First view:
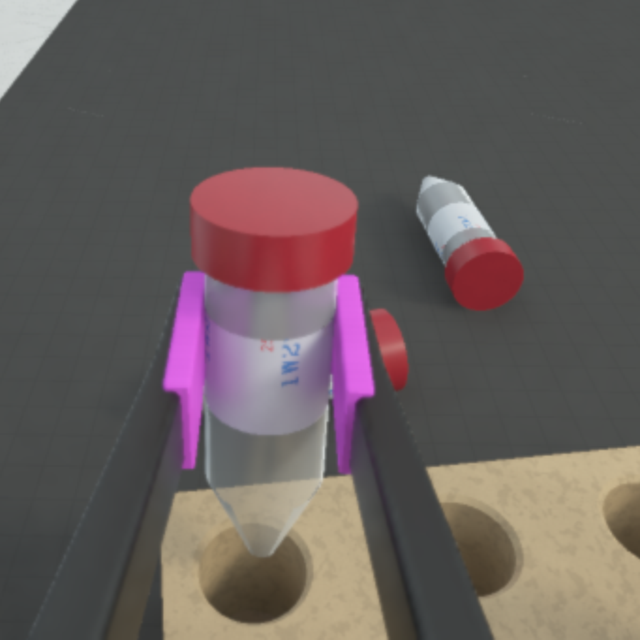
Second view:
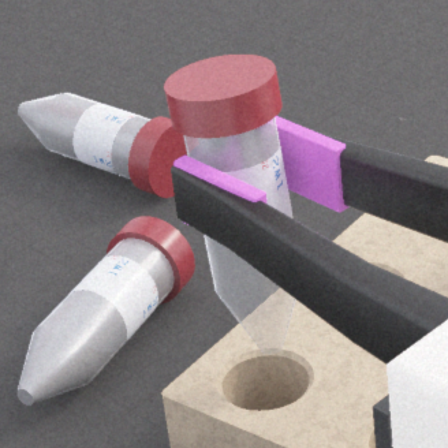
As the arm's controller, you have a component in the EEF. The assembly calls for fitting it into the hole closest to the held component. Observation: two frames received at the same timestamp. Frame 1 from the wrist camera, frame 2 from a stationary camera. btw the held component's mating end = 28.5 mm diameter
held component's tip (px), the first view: x=261, y=545
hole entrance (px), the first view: x=252, y=566
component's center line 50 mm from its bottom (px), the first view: x=267, y=385
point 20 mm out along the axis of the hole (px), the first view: x=253, y=516
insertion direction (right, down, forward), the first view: [0.00, 0.87, 0.49]
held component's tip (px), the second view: x=271, y=348
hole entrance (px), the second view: x=265, y=378
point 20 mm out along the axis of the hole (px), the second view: x=259, y=329
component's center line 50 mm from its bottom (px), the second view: x=245, y=213
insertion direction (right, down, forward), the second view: [0.10, 0.88, 0.47]
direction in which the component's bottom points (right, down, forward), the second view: [0.17, 0.91, 0.39]
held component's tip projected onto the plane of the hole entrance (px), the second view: x=275, y=378
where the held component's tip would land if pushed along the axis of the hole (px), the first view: x=261, y=575

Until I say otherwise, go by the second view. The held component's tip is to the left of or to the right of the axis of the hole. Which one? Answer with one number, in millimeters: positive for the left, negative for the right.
-3.4

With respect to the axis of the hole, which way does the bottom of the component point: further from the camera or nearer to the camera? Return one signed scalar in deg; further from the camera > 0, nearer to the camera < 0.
-5

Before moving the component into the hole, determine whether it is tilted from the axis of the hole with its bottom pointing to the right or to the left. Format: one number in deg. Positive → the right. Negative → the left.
4

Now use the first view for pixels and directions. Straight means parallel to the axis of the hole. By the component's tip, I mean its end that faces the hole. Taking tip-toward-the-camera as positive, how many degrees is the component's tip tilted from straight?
6 degrees
